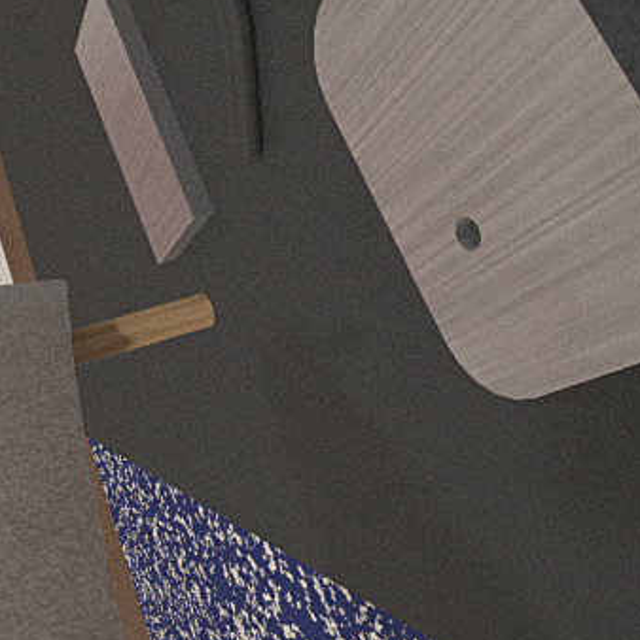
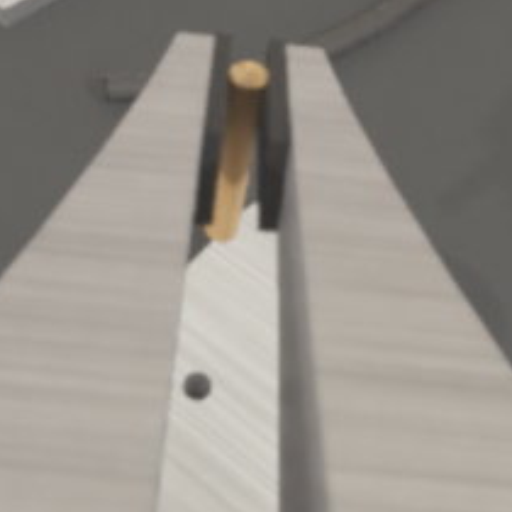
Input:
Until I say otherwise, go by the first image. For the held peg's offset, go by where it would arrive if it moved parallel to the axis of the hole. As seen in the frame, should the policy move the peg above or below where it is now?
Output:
Below

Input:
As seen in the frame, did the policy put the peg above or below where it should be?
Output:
Above
